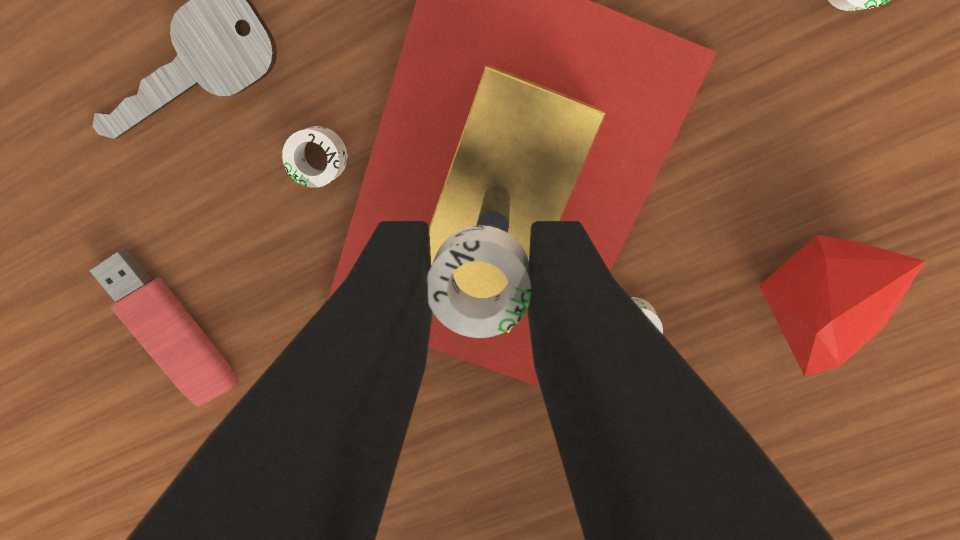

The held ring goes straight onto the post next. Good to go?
Yes. It's lined up and straight, so push it straight on.
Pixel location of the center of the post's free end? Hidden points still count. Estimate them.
[492, 226]
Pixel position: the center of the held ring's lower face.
[481, 271]
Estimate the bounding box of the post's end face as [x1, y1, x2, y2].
[476, 211, 508, 242]
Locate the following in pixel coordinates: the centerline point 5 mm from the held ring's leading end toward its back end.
[479, 283]
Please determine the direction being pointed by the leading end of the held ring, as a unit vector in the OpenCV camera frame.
[0.07, -0.35, 0.93]
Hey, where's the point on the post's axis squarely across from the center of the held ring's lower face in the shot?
[485, 273]
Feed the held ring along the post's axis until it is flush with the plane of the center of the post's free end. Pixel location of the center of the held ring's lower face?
[489, 225]
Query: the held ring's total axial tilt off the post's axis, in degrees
0°
